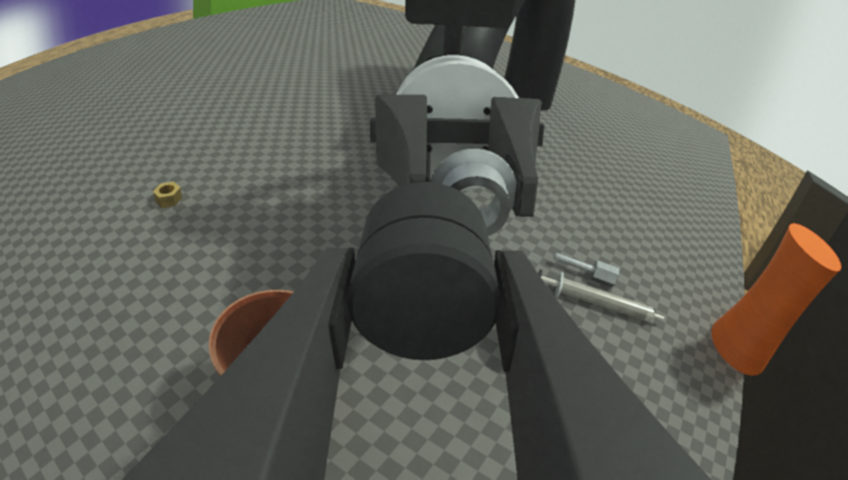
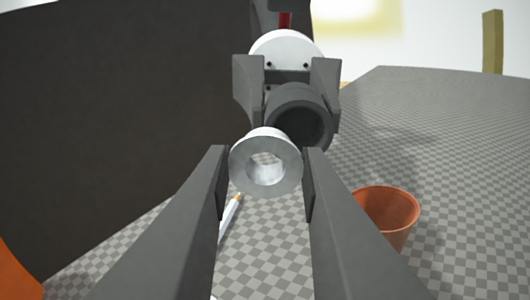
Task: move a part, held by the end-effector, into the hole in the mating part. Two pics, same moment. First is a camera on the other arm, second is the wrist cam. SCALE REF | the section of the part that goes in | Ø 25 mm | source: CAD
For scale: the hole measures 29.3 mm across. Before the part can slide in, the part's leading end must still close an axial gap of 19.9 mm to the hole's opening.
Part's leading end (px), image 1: [475, 208]
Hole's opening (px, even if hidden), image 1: [425, 238]
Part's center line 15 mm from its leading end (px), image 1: [473, 191]
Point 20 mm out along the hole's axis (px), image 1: [425, 208]
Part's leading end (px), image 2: [266, 150]
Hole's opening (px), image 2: [299, 133]
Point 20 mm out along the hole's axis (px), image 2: [303, 151]
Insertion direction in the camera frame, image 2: [0.01, -0.50, 0.87]
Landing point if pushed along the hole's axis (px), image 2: [267, 132]
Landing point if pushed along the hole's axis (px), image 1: [480, 238]
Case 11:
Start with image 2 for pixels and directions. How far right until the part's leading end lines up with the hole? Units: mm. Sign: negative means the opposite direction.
17.5
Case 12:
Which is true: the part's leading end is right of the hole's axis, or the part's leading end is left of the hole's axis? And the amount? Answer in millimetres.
Left, 17.5 mm
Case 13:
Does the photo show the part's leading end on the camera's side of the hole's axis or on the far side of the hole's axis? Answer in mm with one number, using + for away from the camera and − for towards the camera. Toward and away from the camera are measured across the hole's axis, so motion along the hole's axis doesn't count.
-2.7
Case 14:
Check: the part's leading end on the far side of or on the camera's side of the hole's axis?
Camera's side
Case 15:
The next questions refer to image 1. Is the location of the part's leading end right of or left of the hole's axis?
Right
